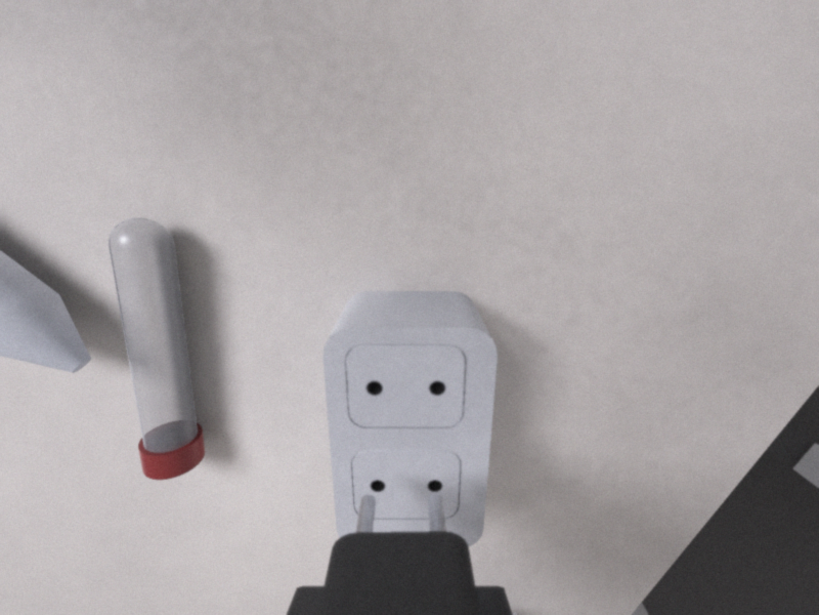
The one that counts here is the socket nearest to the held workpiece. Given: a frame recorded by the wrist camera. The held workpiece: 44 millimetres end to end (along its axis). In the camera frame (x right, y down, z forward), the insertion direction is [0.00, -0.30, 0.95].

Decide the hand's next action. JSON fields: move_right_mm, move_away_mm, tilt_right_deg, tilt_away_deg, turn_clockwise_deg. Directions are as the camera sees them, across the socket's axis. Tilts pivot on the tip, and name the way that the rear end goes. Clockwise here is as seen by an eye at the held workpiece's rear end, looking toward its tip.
{"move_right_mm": 1.3, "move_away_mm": 10.0, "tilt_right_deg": -1, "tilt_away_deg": 2, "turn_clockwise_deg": 0}
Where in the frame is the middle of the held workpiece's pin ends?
[401, 499]
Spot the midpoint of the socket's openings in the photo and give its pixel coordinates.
[406, 486]
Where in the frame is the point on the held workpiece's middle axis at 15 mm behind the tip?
[400, 547]
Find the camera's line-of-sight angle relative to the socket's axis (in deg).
45
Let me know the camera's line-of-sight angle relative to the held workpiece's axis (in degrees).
44
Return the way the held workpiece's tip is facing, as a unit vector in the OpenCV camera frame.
[-0.02, -0.27, 0.96]
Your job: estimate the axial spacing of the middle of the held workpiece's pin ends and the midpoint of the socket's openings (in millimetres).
14.9
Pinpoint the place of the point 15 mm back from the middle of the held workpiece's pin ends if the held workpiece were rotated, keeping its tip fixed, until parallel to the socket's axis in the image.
[400, 549]
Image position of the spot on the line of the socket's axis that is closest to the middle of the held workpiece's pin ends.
[405, 526]
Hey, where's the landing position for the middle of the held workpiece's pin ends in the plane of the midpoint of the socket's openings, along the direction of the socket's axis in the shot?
[402, 461]
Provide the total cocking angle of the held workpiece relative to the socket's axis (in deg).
2
